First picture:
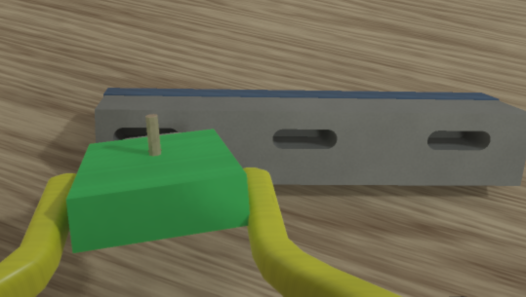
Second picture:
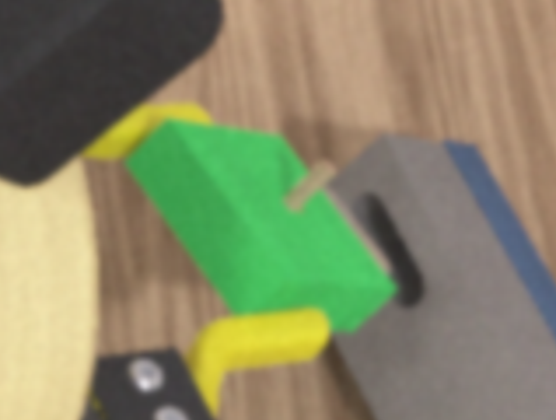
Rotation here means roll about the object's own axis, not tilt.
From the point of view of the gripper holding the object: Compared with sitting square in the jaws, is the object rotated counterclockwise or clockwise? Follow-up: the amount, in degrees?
counterclockwise, 3 degrees
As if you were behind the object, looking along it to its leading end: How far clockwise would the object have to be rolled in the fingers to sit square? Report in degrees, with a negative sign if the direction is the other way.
3
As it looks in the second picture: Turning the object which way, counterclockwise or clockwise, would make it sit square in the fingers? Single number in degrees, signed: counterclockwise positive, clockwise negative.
-3
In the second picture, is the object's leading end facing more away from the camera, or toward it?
away
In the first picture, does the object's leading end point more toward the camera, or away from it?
away
